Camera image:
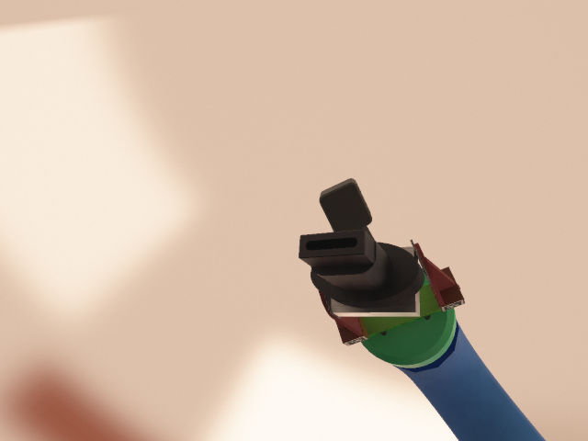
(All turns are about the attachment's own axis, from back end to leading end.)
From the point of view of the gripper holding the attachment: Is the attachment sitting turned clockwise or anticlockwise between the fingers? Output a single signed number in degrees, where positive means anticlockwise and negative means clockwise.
21
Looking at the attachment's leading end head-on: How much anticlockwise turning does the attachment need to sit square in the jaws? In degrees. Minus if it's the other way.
21
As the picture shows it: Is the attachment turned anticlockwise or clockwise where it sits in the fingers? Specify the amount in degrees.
21° clockwise
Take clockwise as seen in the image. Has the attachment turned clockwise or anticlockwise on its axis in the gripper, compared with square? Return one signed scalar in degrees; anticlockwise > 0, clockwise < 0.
-21
